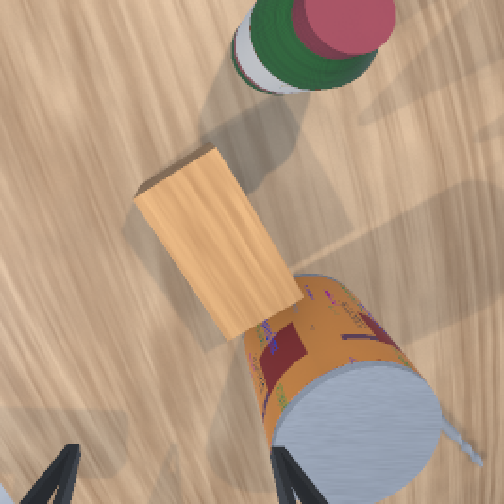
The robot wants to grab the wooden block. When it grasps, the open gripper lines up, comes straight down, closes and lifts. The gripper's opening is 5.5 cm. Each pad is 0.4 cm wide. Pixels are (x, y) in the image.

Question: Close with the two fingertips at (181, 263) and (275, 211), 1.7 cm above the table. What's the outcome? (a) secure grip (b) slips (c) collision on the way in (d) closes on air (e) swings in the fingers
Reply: a
